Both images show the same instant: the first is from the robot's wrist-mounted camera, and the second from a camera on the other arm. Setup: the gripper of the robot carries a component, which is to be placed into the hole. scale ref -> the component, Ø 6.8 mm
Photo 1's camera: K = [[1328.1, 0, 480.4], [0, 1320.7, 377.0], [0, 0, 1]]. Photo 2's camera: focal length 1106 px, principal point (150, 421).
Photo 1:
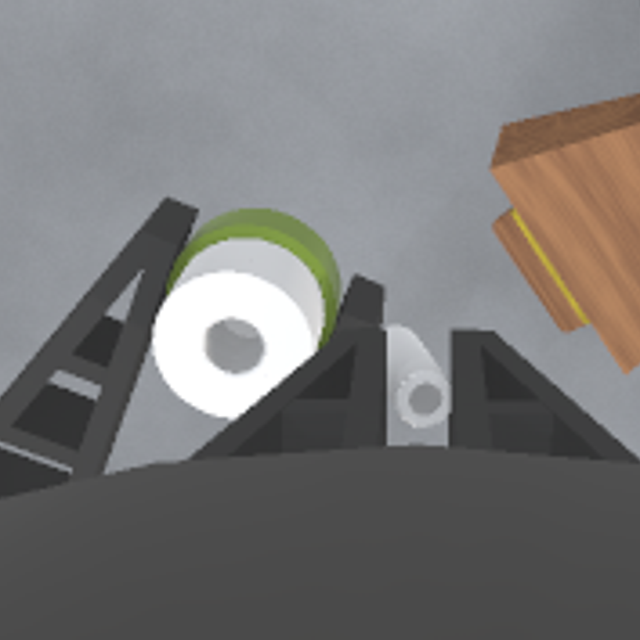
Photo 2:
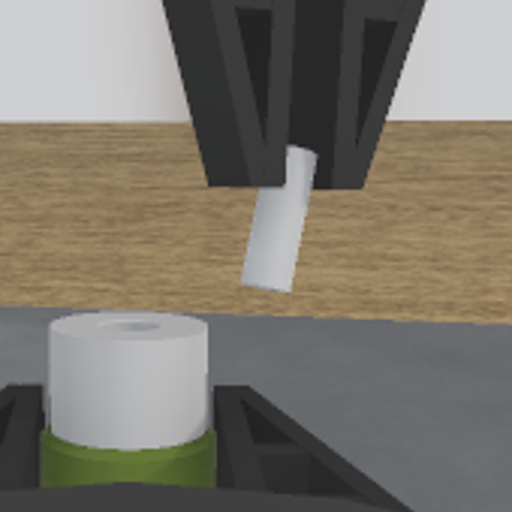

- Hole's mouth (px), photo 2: (128, 325)
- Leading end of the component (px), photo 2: (264, 288)

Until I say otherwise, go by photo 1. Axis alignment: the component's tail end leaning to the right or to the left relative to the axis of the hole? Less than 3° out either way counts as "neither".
Right

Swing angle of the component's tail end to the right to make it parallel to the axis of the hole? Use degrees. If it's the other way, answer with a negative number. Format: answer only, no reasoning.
-12
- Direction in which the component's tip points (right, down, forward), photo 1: [-0.25, -0.31, 0.92]

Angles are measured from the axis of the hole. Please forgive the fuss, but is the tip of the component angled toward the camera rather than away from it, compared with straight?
No

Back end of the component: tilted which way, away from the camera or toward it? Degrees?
Toward the camera, 10°
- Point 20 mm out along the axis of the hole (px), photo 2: (129, 166)
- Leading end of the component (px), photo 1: (393, 351)
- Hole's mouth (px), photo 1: (233, 347)
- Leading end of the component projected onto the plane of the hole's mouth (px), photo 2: (264, 313)
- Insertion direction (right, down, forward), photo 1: [0.00, -0.41, 0.91]

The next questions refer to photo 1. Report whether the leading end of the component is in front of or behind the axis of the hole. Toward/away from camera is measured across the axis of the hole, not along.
In front
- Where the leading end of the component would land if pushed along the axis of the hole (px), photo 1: (395, 340)
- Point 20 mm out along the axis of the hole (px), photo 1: (204, 414)
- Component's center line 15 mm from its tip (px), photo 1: (418, 388)

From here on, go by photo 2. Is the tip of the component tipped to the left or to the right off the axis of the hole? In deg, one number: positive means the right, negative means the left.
-10

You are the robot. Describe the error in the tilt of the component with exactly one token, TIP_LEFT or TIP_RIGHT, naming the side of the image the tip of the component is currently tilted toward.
TIP_LEFT

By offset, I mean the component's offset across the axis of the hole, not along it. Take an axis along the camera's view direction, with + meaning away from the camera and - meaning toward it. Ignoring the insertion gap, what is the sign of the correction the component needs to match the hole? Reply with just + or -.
-

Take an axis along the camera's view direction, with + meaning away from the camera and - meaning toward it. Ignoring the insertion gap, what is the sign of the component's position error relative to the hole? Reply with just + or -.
+
